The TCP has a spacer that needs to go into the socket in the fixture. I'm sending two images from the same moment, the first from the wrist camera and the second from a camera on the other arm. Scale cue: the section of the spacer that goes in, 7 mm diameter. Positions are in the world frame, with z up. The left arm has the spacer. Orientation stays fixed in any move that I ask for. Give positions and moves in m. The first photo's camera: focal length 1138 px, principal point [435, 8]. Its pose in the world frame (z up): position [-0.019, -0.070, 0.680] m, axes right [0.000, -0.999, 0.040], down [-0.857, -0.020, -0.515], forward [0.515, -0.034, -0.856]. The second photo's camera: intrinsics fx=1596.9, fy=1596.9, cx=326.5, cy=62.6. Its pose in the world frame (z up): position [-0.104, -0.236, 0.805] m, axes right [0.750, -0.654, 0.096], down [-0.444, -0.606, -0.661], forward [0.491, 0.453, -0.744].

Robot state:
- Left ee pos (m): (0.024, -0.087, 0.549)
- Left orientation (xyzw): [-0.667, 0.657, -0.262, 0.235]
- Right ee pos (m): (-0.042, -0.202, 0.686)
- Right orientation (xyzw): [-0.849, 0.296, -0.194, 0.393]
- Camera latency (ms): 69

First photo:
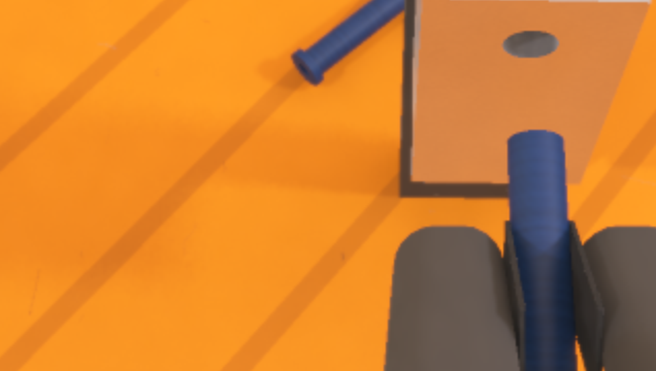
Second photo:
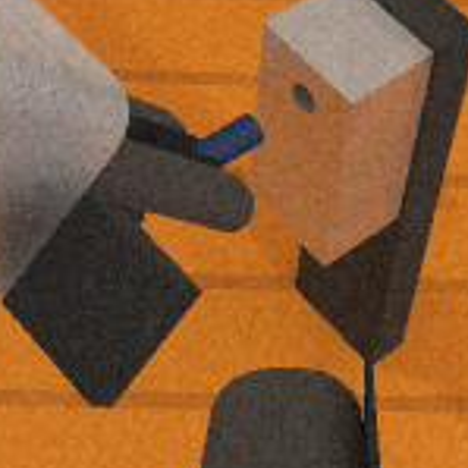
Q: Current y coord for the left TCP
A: -0.087 m
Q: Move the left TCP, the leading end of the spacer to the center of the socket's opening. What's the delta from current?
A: (0.014, 0.000, 0.000)
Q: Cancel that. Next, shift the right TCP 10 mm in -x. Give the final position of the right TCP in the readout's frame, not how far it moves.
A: (-0.052, -0.202, 0.686)
